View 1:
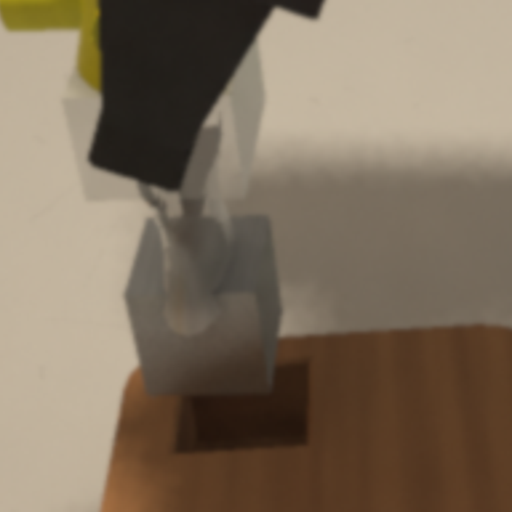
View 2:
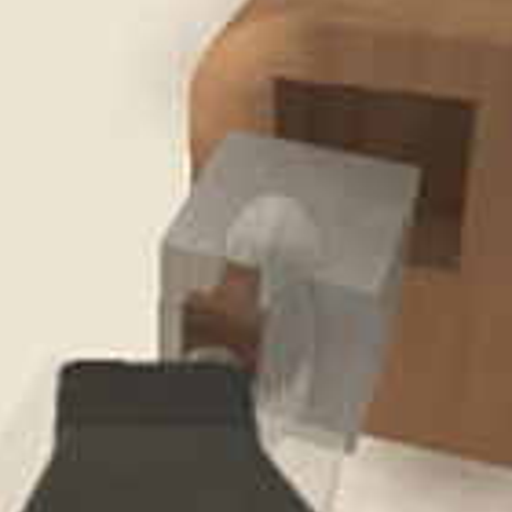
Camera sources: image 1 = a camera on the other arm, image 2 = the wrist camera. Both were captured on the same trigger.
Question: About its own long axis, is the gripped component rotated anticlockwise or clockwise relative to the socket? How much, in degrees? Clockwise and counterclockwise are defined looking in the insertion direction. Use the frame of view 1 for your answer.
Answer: Clockwise, 4°
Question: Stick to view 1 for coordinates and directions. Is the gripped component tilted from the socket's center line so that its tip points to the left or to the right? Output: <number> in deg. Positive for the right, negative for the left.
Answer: 1
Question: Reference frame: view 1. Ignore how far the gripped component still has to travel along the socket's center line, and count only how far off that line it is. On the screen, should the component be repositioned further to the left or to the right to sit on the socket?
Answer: It should be repositioned further to the right.
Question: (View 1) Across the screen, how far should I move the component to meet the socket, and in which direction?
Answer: 3 mm to the right
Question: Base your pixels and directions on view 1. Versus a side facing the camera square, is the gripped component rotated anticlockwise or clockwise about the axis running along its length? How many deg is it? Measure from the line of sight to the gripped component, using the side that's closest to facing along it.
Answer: Clockwise, 14°
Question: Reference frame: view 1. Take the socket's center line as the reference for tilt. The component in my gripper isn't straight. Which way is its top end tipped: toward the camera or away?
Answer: Toward the camera.
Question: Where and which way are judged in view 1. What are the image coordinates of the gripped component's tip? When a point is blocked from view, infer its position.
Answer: (217, 355)
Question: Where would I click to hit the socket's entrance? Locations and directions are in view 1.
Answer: (243, 403)
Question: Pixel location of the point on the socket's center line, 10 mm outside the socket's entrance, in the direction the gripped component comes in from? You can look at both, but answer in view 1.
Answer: (235, 347)
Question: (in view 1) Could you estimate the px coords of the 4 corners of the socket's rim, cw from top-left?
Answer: (184, 367), (309, 359), (307, 442), (173, 451)
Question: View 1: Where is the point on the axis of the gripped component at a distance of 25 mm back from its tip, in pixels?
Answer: (190, 207)
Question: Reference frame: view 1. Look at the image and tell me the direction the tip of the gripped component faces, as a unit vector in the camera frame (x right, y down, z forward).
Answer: [0.03, 0.77, 0.63]
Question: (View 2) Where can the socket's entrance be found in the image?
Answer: (365, 179)
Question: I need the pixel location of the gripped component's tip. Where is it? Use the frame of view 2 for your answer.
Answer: (315, 222)
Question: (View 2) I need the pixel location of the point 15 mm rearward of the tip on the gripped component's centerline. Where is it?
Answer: (267, 330)
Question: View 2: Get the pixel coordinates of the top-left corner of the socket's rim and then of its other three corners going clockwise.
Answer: (272, 80), (475, 104), (456, 275), (270, 244)
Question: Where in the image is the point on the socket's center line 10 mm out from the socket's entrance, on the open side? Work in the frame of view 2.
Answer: (341, 235)
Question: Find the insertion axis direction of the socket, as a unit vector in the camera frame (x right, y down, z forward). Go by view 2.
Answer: [0.38, -0.48, 0.79]
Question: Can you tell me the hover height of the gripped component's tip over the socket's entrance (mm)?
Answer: 9 mm
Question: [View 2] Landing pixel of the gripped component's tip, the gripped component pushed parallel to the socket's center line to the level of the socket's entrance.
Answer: (338, 174)
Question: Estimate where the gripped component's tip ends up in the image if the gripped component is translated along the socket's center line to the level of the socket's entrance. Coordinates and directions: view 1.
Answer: (225, 404)
